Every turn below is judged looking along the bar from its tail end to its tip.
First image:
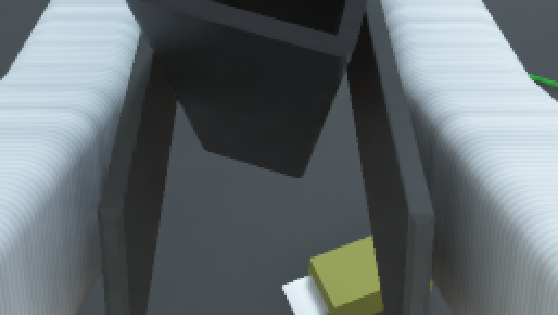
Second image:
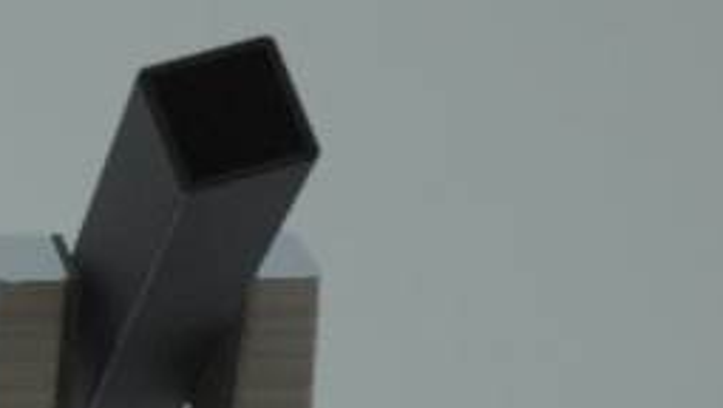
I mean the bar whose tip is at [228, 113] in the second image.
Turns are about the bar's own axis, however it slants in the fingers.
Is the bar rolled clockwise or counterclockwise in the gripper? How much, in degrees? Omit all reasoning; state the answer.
16° clockwise
